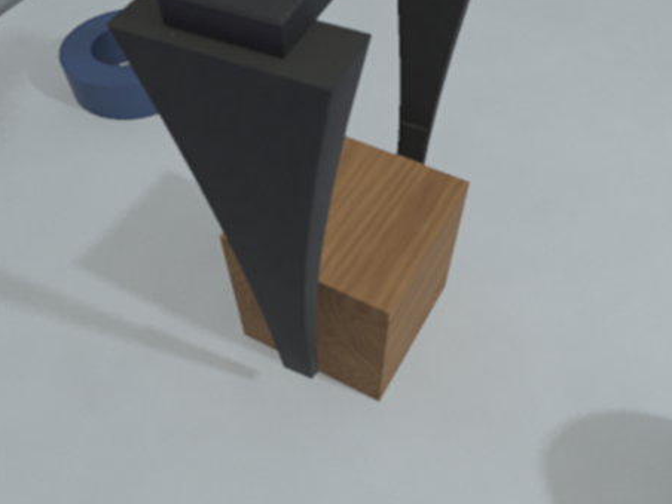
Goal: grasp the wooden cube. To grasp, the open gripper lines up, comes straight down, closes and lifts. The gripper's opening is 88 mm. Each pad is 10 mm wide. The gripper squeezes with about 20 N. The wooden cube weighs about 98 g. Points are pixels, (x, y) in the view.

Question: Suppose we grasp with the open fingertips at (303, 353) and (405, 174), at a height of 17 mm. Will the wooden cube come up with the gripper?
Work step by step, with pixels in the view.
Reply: Way in: clear.
The fingers overlap it by 37 mm from their tips.
Width at the pads: 54 mm
Once gripped, the pads press on it head-on.
Weight: about 98 g
Center of mass: (347, 264), 1 mm horizontally from the middle of where it's gripped
The pads can hold that.
Answer: Yes
